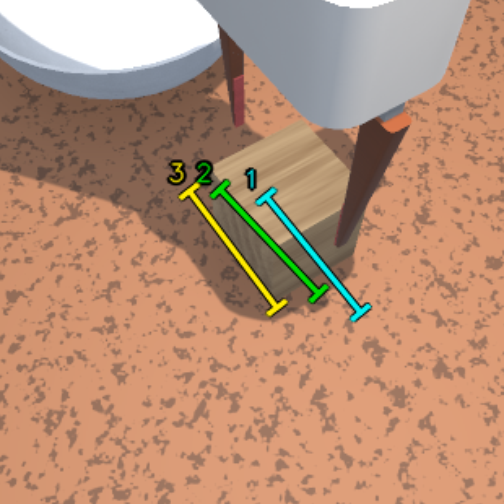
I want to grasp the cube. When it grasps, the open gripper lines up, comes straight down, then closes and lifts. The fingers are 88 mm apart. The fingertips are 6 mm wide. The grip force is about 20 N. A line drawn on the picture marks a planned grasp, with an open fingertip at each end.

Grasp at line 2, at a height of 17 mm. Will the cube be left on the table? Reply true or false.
false
